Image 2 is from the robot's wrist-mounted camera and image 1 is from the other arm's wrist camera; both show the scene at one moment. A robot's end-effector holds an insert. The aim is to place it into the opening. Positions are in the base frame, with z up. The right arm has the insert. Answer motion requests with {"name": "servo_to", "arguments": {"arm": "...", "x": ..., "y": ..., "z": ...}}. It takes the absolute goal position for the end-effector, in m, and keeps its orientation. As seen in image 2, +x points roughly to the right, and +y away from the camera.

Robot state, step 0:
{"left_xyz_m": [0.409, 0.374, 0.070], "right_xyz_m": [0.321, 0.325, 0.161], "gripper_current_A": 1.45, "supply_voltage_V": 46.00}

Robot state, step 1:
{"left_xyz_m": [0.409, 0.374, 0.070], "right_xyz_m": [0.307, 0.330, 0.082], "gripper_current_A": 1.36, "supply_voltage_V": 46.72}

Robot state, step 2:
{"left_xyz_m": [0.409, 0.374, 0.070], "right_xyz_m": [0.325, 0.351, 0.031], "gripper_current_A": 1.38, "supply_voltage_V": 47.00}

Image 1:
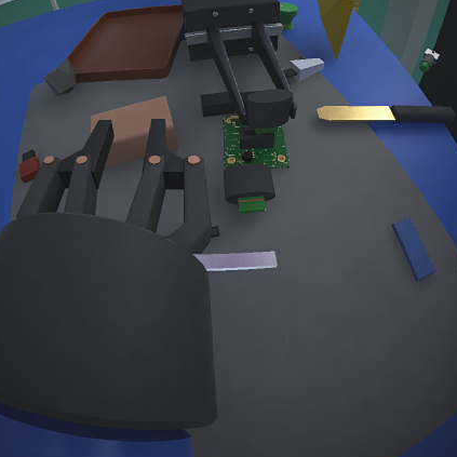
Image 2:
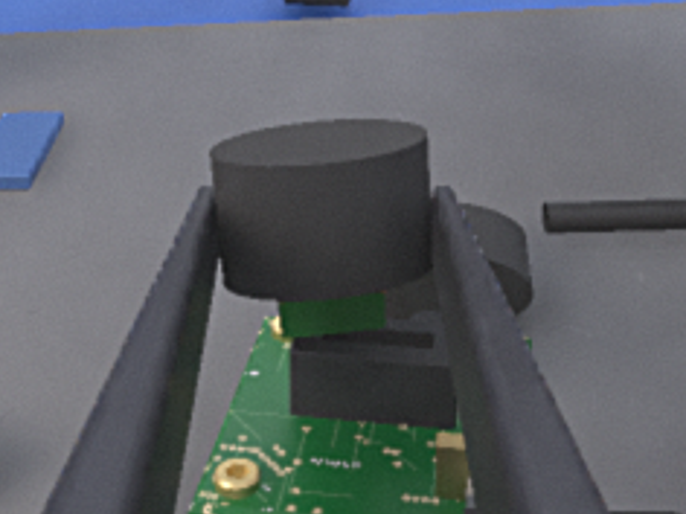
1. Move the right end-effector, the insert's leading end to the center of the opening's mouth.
{"name": "servo_to", "arguments": {"arm": "right", "x": 0.331, "y": 0.349, "z": 0.030}}

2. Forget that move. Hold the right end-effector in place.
{"name": "servo_to", "arguments": {"arm": "right", "x": 0.325, "y": 0.351, "z": 0.031}}
